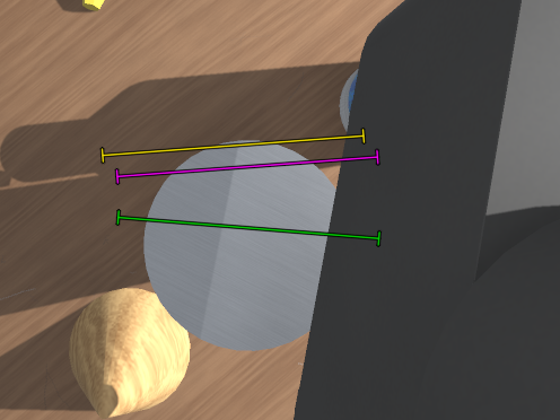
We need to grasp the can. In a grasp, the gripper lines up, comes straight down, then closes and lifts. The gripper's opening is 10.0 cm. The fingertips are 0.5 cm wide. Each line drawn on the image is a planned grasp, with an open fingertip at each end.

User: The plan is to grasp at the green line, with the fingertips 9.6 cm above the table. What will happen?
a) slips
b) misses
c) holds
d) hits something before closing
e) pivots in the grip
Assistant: c
